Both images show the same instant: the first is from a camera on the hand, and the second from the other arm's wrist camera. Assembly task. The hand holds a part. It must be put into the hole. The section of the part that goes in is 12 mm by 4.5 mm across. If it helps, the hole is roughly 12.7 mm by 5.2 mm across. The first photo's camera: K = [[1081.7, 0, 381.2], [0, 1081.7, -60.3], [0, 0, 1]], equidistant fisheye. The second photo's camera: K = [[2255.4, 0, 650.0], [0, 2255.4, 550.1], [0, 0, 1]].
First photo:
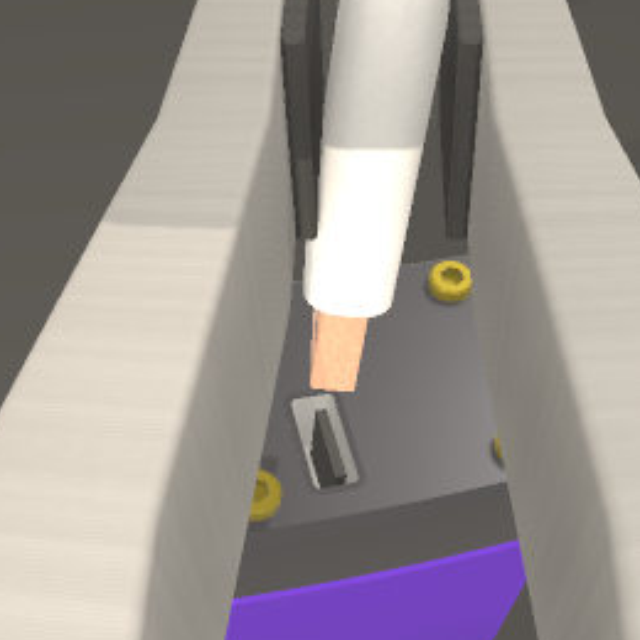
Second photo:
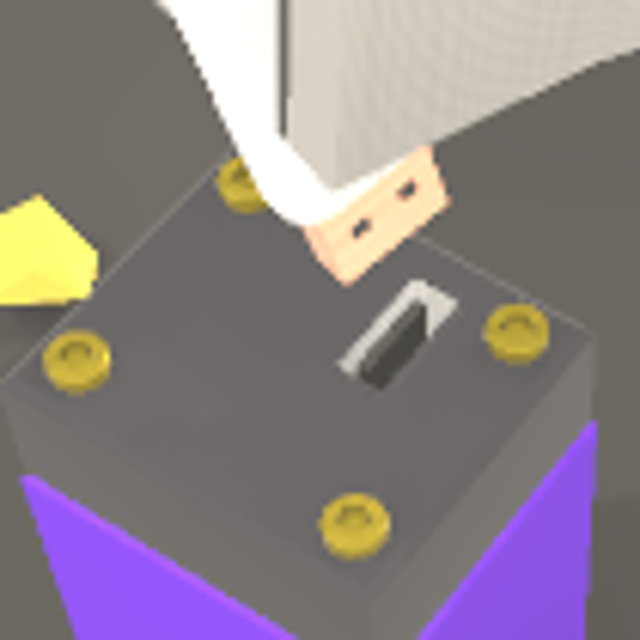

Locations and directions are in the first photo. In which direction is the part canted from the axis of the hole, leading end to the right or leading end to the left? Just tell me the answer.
left
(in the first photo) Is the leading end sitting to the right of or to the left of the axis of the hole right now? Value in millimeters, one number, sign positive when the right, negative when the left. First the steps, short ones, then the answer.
Leading end at (332, 352), hole at (323, 440)
Gap along the axis ≈ 16.9 mm
Pushed straight in, it lands at (322, 432)
Its miss has a component of 2.9 px to the left
Scale that way ≈ 8.56 px/mm
Offset = 2.9 / 8.56 = 0.3 mm
So: -0.3
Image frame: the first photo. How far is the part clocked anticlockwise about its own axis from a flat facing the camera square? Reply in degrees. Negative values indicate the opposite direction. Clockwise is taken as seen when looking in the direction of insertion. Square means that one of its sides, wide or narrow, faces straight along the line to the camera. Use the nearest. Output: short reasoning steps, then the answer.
Across its leading end, its midline runs from (311, 350) to (353, 354)
Square to the camera, that would run from (311, 348) to (353, 355)
So it's rolled about 6° anticlockwise
So: 6
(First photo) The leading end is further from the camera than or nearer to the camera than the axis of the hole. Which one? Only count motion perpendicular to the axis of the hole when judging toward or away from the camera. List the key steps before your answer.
The first photo: leading end at (332, 352), hole at (323, 440)
The second photo: leading end at (383, 230), hole at (398, 333)
Let g be the gap along the axis, d the offset away from the first photo's camera, and s the offset to the right in the first photo
s ≈ -0.3 mm
In the first photo it looks 9.5 mm out along the axis: 0.51 g + 0.86 d = 9.5
In the second photo it looks 9.3 mm out along the axis: 0.59 g - 0.41 d + 0.7 s = 9.3
Solving: g = 16.9 mm, d = 1.1 mm
So: further
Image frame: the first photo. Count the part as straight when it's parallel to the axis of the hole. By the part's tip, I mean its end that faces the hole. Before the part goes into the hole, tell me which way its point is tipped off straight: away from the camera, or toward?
Toward
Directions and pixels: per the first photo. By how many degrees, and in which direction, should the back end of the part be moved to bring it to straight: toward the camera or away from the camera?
11°, toward the camera
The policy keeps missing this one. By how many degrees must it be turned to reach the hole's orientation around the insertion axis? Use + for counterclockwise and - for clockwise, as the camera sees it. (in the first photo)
16°
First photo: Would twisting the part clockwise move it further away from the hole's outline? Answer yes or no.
Yes
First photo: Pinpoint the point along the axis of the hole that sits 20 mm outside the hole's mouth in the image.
(336, 343)
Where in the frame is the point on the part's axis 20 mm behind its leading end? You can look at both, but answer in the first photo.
(358, 202)
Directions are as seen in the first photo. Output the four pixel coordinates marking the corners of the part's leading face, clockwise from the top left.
(312, 313), (353, 317), (354, 393), (309, 389)
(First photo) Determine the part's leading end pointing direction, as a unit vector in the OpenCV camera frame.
[-0.15, 0.92, 0.36]
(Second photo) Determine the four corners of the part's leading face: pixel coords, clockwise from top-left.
(315, 256), (418, 174), (450, 203), (346, 286)
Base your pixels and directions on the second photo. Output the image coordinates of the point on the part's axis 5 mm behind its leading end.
(370, 198)
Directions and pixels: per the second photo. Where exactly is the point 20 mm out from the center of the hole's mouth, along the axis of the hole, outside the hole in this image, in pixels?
(389, 200)
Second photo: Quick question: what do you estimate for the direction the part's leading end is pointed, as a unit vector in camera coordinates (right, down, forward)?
[0.12, 0.42, 0.90]
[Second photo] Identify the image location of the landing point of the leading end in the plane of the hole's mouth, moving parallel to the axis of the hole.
(391, 341)
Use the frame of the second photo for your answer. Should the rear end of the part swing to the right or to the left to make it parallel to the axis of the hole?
right
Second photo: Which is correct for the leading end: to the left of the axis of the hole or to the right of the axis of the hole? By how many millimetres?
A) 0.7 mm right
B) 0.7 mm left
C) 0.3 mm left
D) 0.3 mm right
B
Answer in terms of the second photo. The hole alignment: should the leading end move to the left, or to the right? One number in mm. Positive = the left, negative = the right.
-0.7
